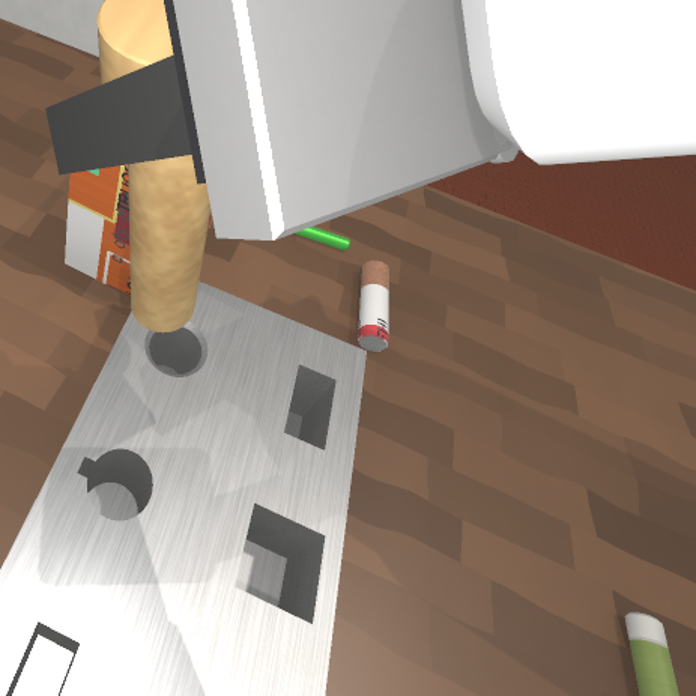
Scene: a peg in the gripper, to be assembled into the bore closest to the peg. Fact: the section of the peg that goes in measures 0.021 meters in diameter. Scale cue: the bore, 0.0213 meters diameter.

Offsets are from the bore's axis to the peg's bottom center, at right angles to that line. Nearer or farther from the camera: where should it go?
farther
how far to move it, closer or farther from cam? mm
farther, 9.9 mm
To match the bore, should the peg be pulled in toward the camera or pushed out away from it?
Pushed out
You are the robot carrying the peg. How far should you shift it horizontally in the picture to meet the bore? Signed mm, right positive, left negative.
+9.5 mm
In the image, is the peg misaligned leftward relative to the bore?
Yes
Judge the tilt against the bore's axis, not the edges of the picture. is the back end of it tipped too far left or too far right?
left
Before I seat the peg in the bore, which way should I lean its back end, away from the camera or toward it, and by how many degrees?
Away from the camera, by 5 degrees.
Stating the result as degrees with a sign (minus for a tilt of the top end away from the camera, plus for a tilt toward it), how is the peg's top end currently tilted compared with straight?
+5°
